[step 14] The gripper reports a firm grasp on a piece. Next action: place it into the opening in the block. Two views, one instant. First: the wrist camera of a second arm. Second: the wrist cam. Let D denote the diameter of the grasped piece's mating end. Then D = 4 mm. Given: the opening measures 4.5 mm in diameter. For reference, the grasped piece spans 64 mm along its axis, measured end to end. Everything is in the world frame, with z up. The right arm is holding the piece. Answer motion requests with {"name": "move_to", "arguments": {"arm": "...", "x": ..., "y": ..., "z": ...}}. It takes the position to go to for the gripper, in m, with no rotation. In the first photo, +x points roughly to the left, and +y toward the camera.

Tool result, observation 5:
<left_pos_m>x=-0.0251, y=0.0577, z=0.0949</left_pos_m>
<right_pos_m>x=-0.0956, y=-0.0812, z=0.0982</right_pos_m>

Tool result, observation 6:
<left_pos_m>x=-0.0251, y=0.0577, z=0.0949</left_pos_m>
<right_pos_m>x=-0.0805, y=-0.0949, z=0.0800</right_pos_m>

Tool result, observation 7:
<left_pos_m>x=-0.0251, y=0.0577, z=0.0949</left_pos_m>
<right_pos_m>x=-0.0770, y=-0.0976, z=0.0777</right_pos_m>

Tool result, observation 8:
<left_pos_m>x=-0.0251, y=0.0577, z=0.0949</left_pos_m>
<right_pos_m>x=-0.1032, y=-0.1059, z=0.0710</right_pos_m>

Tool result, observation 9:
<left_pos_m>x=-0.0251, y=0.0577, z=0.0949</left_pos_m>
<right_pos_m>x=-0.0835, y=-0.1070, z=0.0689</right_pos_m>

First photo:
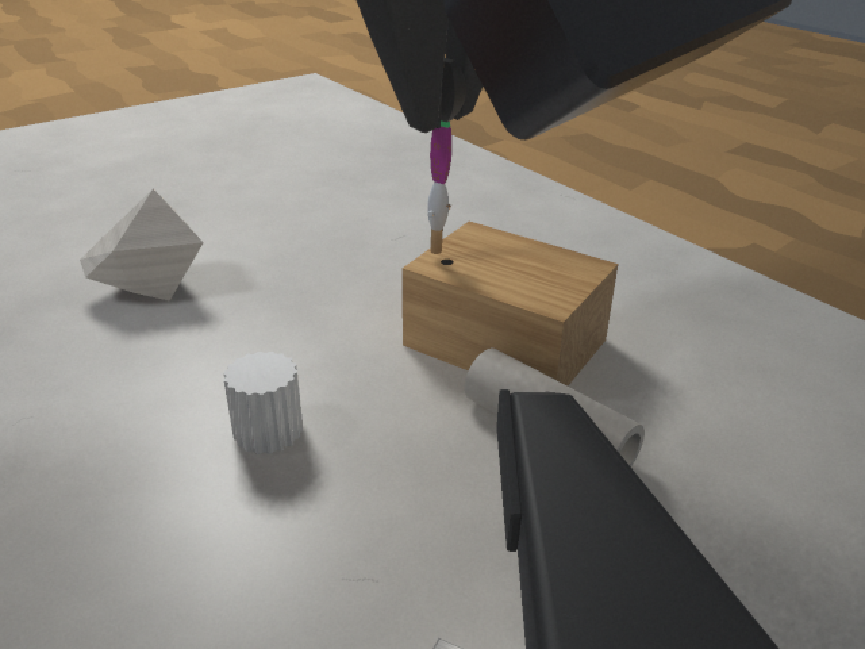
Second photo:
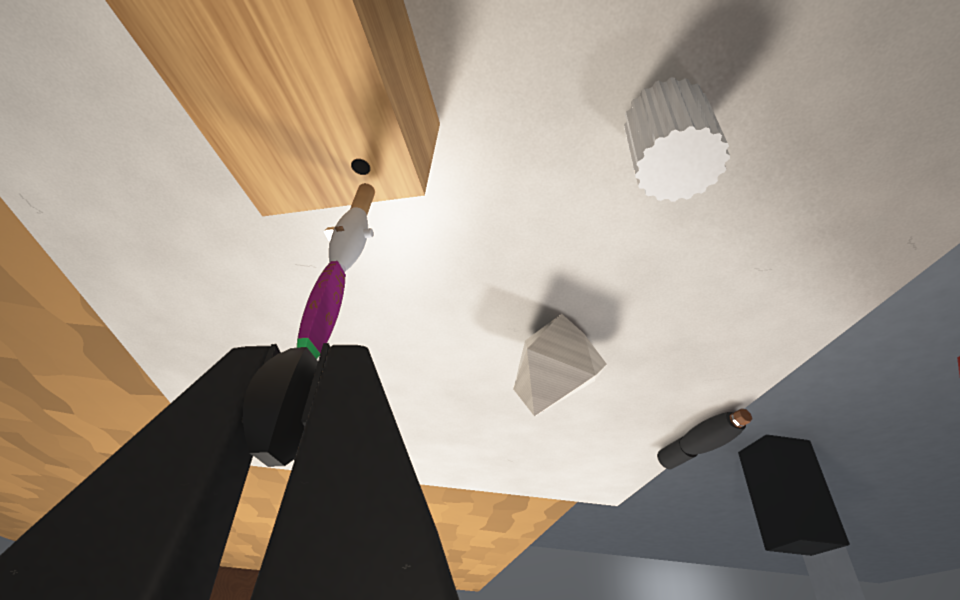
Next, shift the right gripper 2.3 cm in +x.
{"name": "move_to", "arguments": {"arm": "right", "x": -0.0605, "y": -0.1070, "z": 0.0689}}

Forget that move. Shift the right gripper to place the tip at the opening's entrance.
{"name": "move_to", "arguments": {"arm": "right", "x": -0.0870, "y": -0.1044, "z": 0.0659}}

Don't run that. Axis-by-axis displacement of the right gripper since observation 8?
x=0.0197, y=-0.0011, z=-0.0021
